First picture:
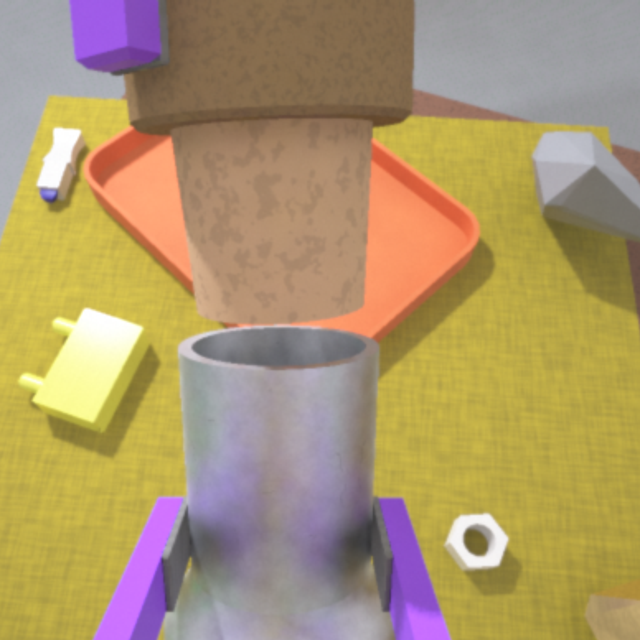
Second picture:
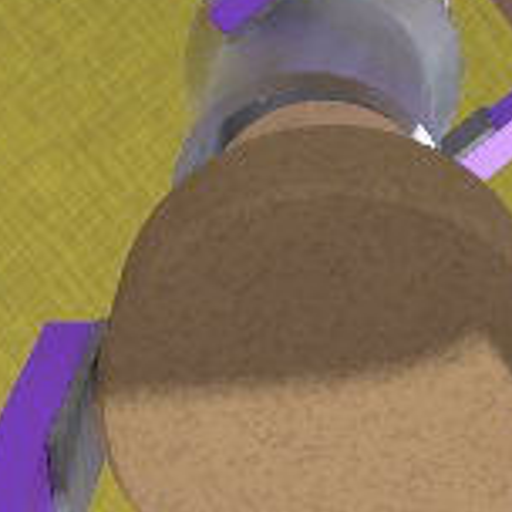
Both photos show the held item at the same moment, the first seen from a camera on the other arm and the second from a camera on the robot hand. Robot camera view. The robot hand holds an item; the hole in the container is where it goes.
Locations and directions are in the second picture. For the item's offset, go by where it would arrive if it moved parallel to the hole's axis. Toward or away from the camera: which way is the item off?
Toward the camera

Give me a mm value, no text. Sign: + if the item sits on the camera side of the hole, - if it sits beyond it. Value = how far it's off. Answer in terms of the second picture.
2.5

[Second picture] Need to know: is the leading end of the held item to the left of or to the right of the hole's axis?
Right

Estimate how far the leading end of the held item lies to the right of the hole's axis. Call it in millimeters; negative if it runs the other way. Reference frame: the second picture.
1.7

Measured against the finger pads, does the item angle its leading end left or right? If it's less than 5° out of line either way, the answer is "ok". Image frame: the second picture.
ok

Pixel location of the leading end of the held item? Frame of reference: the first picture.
[281, 305]

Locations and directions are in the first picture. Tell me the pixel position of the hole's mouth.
[279, 344]

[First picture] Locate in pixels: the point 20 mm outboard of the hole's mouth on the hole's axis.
[277, 227]

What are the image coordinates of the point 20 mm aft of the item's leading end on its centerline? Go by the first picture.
[274, 180]

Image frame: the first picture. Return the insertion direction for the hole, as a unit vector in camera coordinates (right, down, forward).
[0.00, 0.95, 0.30]

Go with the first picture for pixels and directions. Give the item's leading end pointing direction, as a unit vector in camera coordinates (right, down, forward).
[0.04, 0.94, 0.34]

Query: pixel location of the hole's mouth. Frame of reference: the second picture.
[309, 204]

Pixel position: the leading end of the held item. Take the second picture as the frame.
[322, 210]

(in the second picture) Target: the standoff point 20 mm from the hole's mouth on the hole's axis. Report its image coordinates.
[301, 274]

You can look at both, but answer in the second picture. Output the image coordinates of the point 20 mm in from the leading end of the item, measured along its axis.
[327, 286]

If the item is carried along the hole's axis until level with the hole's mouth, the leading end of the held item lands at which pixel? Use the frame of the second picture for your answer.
[323, 187]

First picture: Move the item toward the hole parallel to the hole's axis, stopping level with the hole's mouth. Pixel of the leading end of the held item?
[281, 347]
